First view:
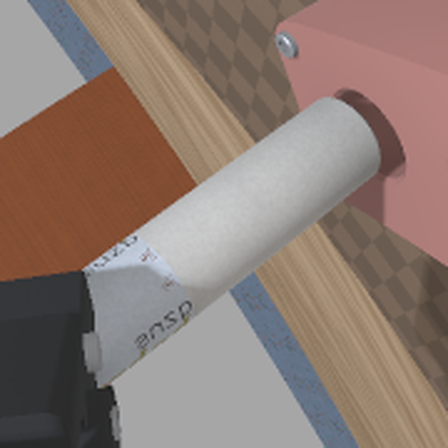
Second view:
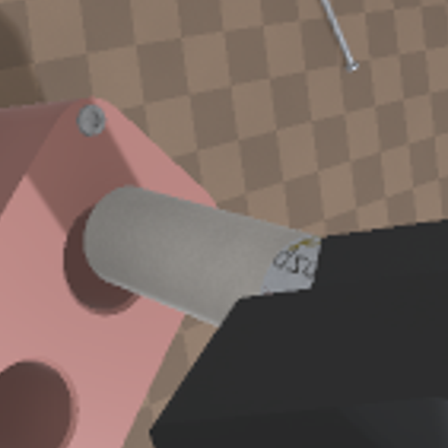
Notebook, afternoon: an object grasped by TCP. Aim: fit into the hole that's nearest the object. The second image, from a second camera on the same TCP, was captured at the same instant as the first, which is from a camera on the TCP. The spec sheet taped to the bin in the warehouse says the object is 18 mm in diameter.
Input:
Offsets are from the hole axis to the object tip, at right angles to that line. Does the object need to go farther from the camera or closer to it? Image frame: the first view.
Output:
Closer to the camera, by 4.3 mm.
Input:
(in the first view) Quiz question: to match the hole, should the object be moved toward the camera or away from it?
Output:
Toward it
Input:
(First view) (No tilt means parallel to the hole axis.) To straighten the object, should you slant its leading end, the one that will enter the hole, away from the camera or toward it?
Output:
toward
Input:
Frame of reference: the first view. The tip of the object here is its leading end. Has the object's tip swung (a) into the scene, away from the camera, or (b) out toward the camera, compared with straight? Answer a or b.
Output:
a
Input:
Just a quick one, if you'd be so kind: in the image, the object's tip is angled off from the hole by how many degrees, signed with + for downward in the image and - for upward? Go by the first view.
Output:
-3°
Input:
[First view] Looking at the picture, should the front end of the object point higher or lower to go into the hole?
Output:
lower
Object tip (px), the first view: (348, 135)
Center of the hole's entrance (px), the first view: (368, 137)
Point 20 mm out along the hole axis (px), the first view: (288, 191)
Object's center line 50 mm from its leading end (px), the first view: (152, 283)
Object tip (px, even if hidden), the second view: (122, 234)
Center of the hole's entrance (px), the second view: (109, 258)
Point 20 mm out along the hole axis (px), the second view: (177, 265)
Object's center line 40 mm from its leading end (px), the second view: (266, 282)
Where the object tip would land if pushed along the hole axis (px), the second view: (118, 233)
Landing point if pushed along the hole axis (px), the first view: (353, 132)
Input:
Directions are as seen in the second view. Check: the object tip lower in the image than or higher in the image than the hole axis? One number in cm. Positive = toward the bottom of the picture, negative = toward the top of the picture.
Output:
-0.46
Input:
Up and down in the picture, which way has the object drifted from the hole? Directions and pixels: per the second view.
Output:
Up
